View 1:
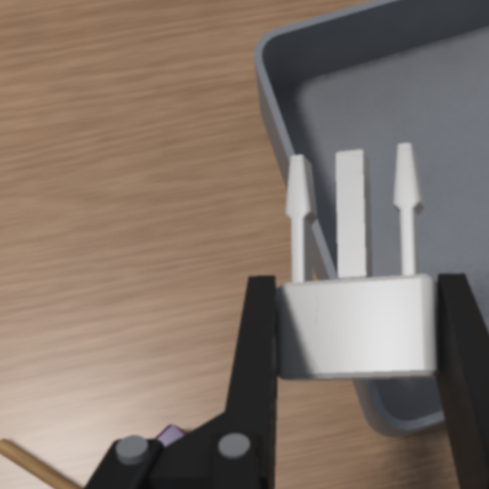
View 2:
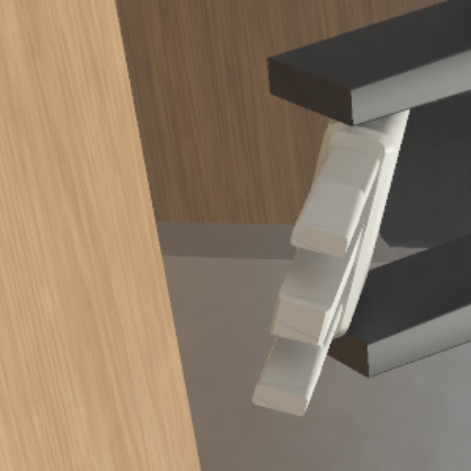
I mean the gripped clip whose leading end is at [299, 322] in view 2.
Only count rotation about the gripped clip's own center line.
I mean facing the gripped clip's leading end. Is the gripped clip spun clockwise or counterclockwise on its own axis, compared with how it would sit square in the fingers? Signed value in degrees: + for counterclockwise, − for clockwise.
-17
